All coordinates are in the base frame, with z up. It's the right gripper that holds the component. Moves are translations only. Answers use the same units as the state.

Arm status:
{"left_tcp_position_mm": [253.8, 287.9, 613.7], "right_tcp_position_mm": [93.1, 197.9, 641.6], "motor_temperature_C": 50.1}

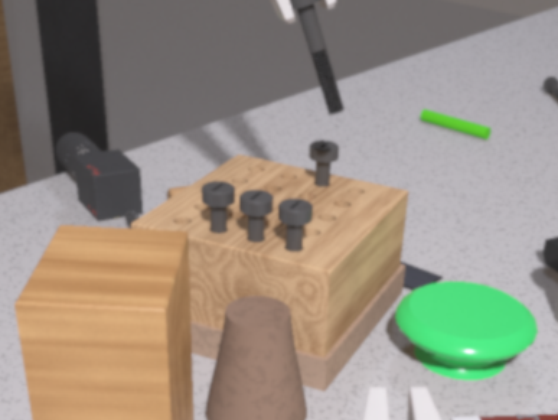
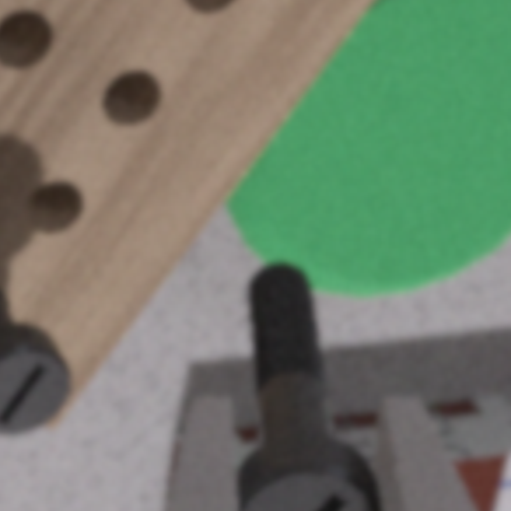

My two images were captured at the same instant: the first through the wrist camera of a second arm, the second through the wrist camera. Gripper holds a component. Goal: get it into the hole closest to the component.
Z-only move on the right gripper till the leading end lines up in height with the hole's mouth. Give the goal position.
[93.1, 197.9, 603.3]
